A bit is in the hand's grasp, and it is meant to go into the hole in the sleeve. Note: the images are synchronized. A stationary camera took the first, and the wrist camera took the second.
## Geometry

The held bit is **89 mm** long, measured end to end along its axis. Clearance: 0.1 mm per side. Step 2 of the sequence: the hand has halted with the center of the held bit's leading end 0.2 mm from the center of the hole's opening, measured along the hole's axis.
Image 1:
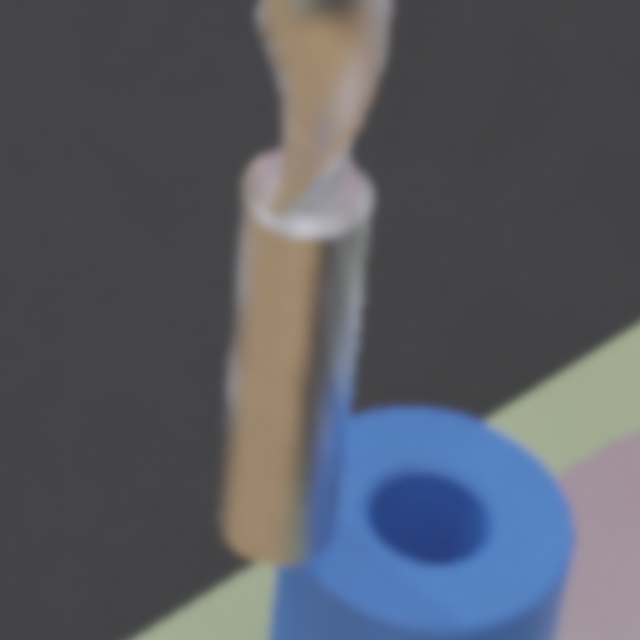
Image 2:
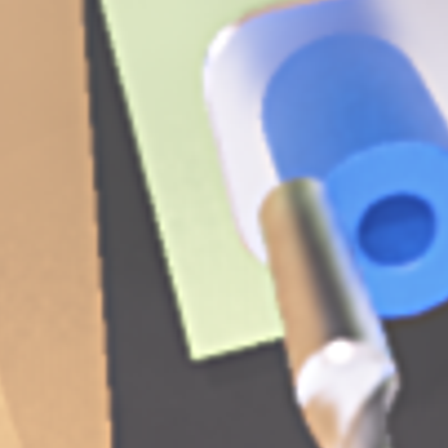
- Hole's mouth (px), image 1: (430, 513)
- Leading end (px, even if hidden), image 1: (276, 526)
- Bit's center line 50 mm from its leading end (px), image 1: (317, 85)
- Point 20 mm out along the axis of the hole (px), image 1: (456, 346)
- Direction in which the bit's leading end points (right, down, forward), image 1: [0.00, 0.83, 0.56]
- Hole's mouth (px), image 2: (398, 232)
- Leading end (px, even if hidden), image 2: (297, 211)
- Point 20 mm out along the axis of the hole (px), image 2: (434, 314)
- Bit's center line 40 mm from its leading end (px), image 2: (349, 392)
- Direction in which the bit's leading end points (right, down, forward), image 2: [-0.19, -0.38, 0.91]
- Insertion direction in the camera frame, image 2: [-0.21, -0.38, 0.90]
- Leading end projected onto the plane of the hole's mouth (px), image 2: (297, 210)
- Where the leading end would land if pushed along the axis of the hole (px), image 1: (276, 528)
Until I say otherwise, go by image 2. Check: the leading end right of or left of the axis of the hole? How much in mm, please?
Left, 10.6 mm
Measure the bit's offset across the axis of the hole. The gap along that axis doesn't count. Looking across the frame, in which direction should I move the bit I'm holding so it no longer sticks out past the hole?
To the right.
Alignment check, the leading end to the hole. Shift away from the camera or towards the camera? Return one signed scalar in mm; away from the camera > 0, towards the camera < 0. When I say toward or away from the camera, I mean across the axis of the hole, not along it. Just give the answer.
8.2
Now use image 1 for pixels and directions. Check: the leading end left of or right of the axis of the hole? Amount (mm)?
Left, 12.6 mm
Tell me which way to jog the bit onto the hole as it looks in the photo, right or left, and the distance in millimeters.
Right, 12.6 millimeters
